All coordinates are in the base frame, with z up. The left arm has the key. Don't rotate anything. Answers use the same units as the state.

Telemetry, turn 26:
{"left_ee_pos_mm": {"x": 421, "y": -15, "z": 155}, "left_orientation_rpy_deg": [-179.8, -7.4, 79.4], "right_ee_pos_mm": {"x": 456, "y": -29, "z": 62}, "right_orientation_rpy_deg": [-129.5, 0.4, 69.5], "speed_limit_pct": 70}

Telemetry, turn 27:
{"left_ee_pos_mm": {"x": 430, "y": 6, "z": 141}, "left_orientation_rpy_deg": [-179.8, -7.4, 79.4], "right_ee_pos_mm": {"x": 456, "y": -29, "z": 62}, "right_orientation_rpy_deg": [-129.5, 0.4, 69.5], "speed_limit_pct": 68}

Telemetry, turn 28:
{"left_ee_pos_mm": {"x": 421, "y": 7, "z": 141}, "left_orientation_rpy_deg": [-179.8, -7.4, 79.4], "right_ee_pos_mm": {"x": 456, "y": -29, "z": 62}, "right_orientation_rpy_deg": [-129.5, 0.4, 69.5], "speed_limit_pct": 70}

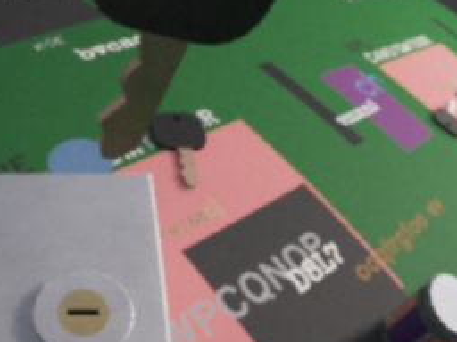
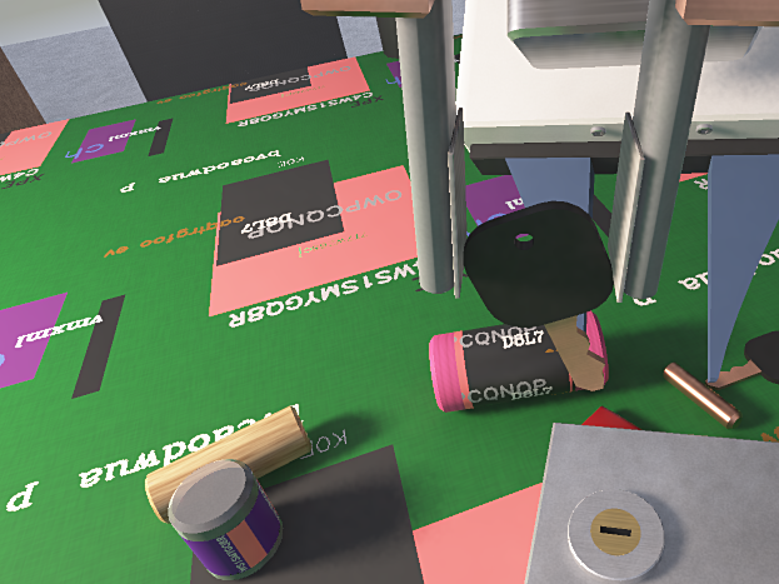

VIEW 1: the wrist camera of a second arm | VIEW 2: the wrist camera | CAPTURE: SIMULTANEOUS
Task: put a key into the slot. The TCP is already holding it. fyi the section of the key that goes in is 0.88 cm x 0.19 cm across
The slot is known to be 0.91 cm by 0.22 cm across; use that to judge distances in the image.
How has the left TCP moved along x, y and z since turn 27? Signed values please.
{"x": -9, "y": 1, "z": 0}
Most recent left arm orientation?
[-179.8, -7.4, 79.4]
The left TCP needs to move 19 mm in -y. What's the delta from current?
{"x": 0, "y": -19, "z": 0}
